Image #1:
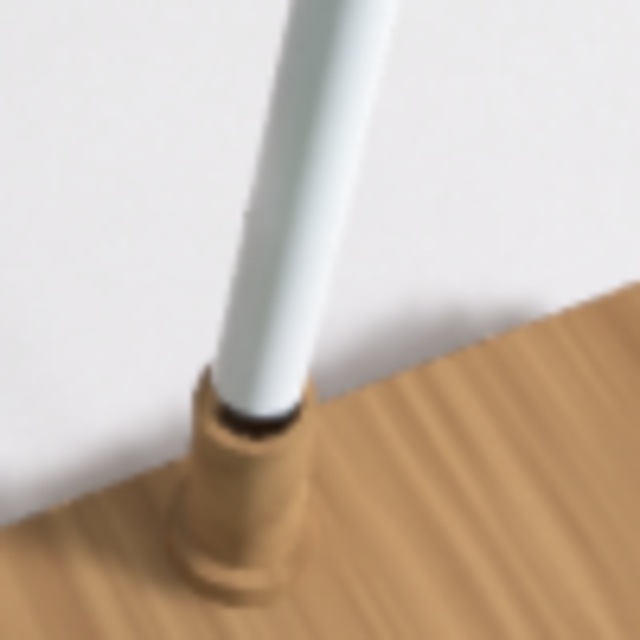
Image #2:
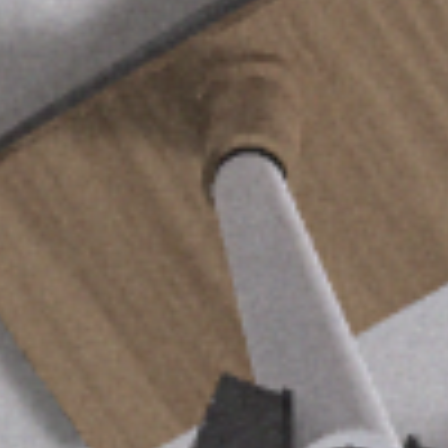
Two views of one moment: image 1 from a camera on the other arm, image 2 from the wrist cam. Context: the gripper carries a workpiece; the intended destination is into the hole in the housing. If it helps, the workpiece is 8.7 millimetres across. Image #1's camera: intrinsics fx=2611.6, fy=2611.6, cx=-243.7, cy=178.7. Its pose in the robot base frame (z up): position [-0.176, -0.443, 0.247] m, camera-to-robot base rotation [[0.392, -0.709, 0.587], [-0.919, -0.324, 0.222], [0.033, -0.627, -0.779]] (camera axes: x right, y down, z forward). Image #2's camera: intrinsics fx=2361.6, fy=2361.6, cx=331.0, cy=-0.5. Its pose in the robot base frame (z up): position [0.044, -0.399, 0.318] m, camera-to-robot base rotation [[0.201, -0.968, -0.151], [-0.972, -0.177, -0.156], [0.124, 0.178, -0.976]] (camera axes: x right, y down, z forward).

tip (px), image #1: (256, 380)
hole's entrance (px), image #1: (255, 399)
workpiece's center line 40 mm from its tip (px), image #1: (326, 74)
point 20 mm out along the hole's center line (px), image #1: (266, 287)
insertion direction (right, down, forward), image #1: [0.10, 0.58, 0.81]
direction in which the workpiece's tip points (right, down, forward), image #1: [-0.02, 0.71, 0.70]
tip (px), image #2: (248, 189)
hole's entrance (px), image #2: (250, 180)
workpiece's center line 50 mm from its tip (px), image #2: (273, 265)
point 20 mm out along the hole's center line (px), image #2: (244, 237)
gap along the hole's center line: 4 mm
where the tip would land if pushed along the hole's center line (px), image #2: (249, 180)
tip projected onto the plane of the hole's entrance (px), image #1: (254, 399)

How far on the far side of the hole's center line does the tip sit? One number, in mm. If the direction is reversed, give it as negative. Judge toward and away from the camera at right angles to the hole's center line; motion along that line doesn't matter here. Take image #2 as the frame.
0

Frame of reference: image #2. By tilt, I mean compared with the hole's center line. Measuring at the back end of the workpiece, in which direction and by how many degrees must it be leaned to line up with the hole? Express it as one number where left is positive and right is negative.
+3.7°

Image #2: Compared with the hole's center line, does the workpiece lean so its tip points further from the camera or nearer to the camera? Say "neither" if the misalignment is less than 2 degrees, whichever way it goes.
further

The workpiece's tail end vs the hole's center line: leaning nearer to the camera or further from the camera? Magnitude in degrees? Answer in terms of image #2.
nearer, 11.0 degrees

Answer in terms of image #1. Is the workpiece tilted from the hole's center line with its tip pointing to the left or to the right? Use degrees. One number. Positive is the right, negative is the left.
-4.9

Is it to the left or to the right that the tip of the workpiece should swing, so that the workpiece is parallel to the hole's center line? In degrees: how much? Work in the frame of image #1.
right, 4.9 degrees
